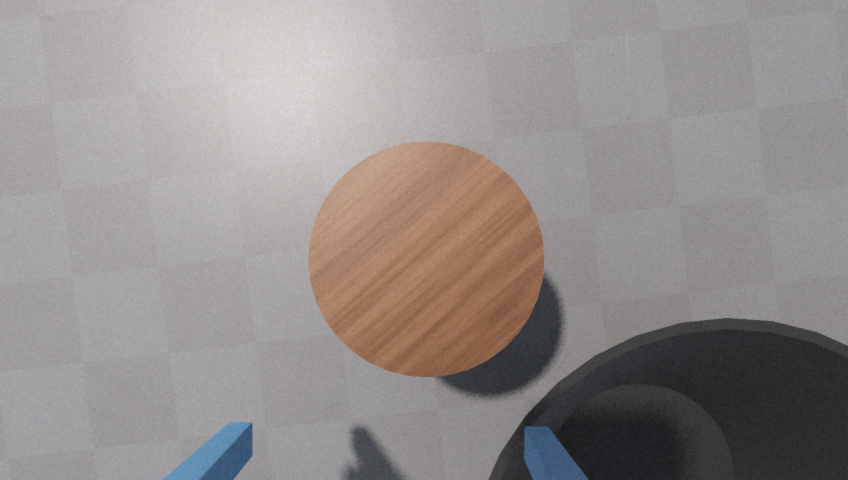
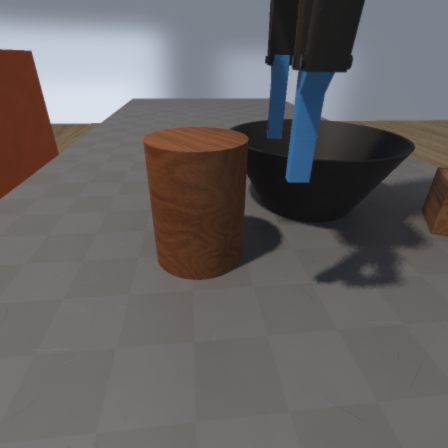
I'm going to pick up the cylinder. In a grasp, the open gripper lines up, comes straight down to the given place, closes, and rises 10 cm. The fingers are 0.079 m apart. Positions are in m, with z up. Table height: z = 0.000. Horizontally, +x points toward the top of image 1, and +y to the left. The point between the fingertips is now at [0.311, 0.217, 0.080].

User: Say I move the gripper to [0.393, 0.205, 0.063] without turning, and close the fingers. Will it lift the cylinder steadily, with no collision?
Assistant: No.

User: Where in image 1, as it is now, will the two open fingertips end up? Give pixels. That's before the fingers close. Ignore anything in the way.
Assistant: [305, 168] and [548, 171]
